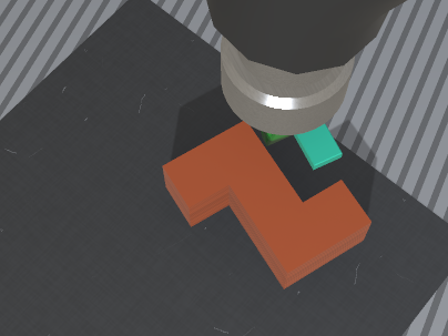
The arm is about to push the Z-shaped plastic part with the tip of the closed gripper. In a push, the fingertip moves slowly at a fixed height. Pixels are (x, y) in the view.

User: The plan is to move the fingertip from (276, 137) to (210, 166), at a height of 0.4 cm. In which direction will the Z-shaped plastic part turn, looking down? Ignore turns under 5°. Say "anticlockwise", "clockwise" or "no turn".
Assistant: anticlockwise
